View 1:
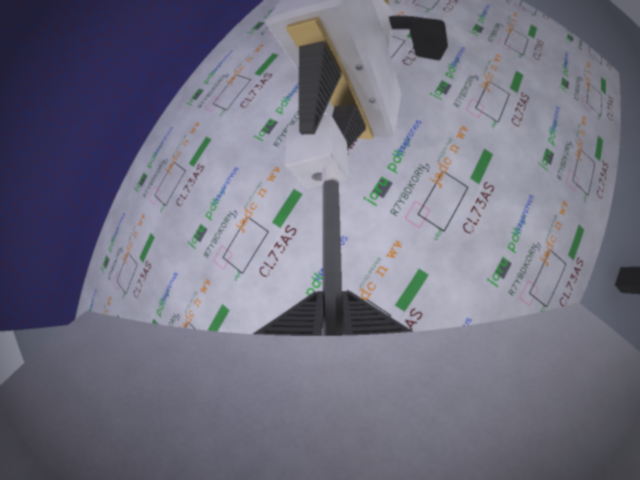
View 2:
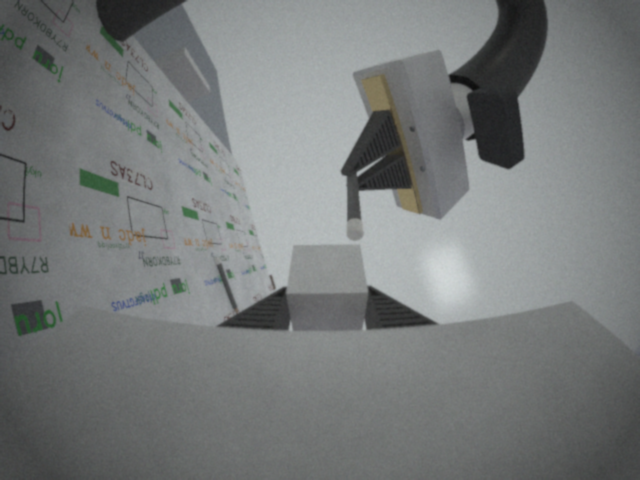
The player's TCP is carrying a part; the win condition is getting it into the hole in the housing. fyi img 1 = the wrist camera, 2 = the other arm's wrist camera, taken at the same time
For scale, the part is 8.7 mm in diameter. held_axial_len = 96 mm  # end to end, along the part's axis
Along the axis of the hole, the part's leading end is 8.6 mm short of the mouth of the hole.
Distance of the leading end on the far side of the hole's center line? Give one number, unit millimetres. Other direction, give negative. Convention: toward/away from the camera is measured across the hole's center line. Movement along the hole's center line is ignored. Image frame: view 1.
-22.0

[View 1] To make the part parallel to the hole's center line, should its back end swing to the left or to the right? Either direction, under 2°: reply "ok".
ok

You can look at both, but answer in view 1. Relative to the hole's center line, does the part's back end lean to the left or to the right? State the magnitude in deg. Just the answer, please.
1° left

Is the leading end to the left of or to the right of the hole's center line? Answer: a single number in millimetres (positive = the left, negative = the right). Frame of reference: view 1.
-6.2

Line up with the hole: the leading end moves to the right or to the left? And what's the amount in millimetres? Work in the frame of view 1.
6.2 mm left

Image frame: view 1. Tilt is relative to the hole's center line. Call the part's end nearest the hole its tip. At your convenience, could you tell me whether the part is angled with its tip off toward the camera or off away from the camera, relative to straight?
Away

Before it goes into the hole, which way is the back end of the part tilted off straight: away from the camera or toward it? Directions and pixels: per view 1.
The back end is tilted 4° toward the camera.
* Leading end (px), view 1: [330, 169]
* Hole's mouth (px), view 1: [319, 176]
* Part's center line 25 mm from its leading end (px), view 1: [331, 210]
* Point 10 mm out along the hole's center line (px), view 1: [319, 191]
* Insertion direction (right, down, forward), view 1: [-0.02, -0.95, 0.32]
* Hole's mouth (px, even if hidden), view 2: [319, 268]
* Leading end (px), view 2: [355, 235]
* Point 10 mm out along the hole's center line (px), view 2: [319, 255]
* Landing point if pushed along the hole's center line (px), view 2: [356, 245]
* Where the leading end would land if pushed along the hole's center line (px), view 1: [329, 156]

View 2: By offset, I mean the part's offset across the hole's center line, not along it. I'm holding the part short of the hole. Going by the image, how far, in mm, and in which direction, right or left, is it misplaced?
18.9 mm, right

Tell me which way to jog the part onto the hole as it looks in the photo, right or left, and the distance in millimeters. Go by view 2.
Left, 18.9 millimeters
